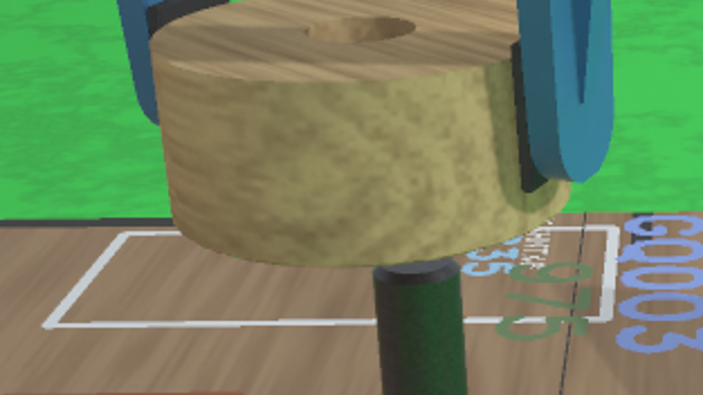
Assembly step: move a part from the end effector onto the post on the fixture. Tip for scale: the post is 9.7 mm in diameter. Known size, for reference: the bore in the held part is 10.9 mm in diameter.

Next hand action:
Shift the part 4 mm right and 11 mm farther from the camera. Then guide it straight on.
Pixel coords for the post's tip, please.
[415, 261]
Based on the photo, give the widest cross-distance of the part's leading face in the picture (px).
399 px
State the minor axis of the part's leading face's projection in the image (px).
125 px
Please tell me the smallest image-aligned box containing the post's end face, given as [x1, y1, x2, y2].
[380, 249, 450, 273]
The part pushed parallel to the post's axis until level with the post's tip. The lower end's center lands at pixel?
[383, 301]
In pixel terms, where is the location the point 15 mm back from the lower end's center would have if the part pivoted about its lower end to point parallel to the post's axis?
[362, 55]
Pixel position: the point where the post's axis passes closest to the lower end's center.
[408, 163]
